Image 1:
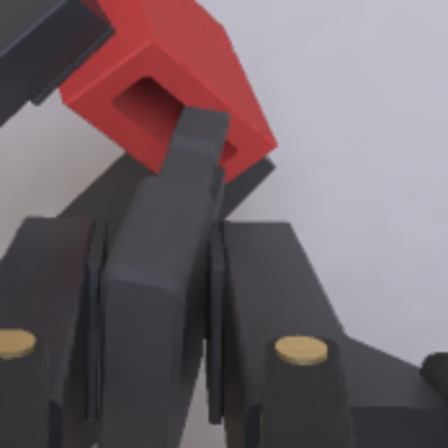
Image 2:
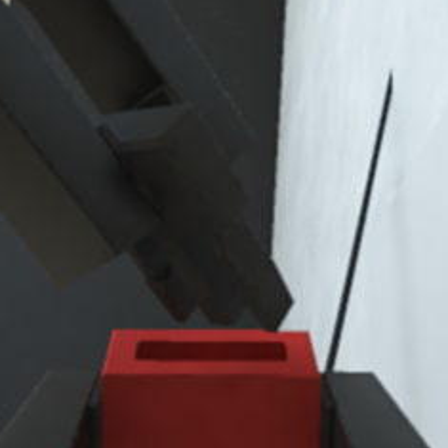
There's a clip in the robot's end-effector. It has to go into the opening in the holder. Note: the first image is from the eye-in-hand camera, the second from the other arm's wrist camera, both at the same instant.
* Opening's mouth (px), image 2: (211, 350)
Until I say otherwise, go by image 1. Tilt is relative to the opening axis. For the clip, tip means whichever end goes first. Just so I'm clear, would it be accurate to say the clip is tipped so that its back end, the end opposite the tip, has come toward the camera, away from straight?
Yes
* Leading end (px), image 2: (232, 311)
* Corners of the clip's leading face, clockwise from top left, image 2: (194, 292), (295, 300), (276, 333), (174, 321)
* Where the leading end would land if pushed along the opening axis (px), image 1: (189, 139)
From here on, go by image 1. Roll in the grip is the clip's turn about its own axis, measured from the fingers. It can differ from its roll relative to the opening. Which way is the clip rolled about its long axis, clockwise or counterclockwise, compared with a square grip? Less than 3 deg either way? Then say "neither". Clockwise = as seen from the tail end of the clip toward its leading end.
neither
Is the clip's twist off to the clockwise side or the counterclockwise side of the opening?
clockwise
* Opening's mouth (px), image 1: (176, 127)
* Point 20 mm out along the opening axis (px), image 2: (211, 234)
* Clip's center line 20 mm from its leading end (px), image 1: (172, 269)
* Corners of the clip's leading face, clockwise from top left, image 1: (183, 105), (230, 112), (220, 243), (176, 234)
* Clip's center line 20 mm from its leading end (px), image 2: (173, 220)
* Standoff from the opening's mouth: 6.9 mm
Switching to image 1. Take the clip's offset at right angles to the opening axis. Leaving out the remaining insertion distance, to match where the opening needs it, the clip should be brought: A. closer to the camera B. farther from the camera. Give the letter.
A
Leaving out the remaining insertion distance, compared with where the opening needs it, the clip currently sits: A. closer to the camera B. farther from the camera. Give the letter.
B
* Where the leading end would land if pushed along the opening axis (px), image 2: (232, 351)
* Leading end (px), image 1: (202, 175)
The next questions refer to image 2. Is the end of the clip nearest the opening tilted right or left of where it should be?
right
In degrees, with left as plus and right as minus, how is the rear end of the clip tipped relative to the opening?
+28°
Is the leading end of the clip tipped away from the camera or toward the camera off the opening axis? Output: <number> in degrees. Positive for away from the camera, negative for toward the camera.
16
